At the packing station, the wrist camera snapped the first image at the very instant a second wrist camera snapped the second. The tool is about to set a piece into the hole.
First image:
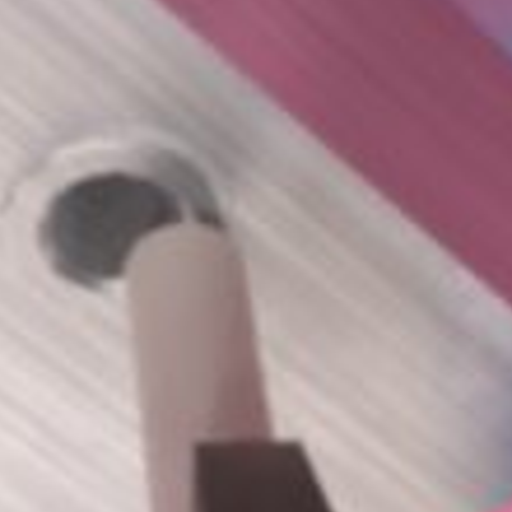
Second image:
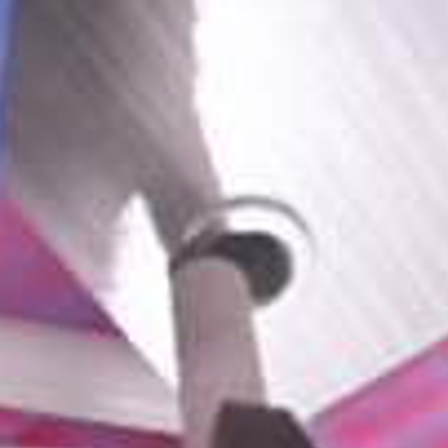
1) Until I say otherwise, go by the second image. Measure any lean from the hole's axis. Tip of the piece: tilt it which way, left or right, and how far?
5° to the left
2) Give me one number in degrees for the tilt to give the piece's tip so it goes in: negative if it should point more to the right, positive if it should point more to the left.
+5°
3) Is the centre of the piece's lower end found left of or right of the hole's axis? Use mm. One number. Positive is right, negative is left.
-3.7
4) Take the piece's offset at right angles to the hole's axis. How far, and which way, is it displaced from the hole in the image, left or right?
3.7 mm left
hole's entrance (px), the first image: [117, 234]
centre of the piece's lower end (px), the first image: [184, 272]
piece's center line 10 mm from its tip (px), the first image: [199, 378]
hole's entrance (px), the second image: [243, 272]
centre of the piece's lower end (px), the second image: [207, 290]
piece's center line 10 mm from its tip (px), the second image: [218, 361]
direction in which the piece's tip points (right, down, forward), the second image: [0.00, -0.58, 0.82]
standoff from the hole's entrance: 3.5 mm
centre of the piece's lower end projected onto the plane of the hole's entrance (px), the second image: [200, 268]
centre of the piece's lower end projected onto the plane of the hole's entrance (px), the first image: [184, 235]
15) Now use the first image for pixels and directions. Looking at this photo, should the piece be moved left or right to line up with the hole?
It should be moved left.
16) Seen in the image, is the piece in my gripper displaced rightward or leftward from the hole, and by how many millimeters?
Rightward, 4.2 mm
